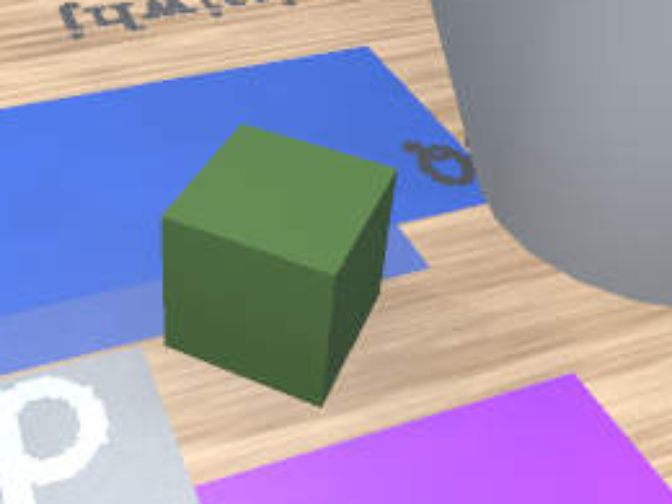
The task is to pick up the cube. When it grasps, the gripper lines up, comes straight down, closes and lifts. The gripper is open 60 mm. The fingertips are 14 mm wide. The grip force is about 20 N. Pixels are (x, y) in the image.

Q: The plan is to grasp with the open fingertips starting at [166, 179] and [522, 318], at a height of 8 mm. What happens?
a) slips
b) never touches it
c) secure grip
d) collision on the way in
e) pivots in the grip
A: c
